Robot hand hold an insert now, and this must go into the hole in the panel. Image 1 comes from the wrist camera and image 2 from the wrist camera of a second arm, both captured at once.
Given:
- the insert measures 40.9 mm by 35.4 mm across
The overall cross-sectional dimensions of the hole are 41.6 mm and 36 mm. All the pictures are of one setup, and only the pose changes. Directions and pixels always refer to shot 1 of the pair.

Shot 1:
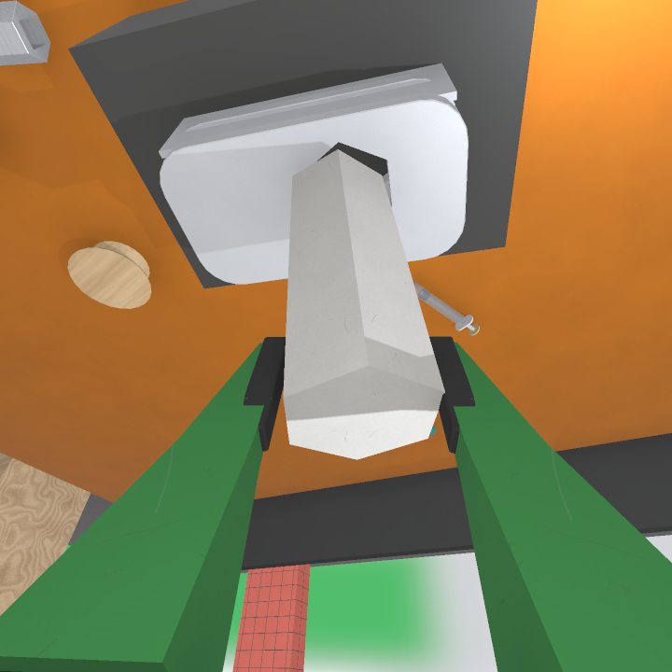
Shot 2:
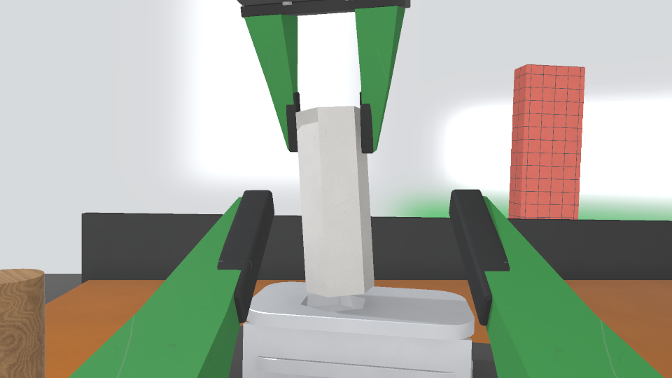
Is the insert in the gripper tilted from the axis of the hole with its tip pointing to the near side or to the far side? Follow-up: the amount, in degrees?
1° to the far side

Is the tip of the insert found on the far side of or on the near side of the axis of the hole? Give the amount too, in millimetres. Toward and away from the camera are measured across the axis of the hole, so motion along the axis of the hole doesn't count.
0.6 mm to the near side
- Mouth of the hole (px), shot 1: [347, 191]
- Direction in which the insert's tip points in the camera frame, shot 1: [-0.06, -0.73, 0.68]

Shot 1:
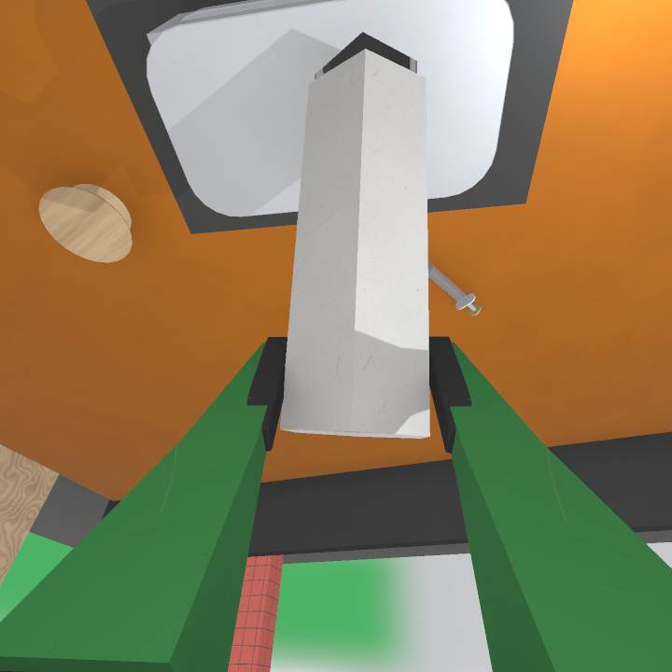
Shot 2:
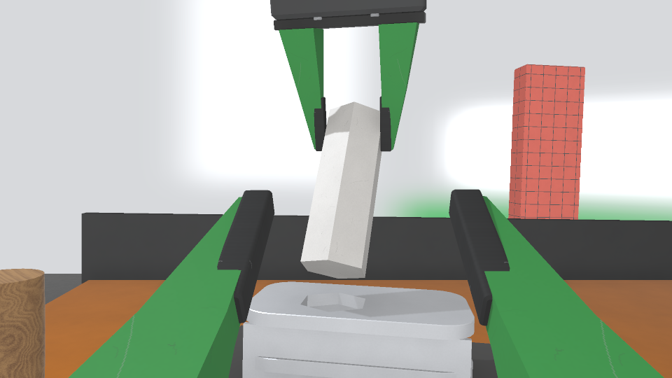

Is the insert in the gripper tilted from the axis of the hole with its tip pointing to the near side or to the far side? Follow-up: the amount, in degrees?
27° to the near side

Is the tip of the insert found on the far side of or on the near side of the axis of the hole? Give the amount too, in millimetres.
4.0 mm to the near side
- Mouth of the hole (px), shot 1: [367, 100]
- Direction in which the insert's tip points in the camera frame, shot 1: [0.05, -0.96, 0.26]
